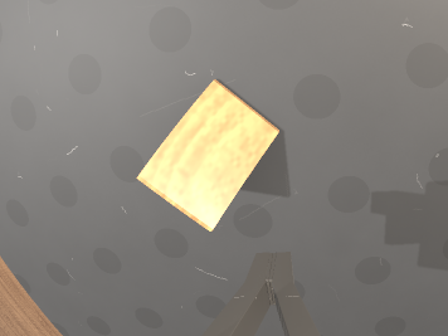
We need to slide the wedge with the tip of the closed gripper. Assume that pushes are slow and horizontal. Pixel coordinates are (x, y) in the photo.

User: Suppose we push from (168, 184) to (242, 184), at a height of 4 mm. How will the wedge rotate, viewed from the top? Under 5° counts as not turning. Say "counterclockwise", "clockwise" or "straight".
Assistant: counterclockwise
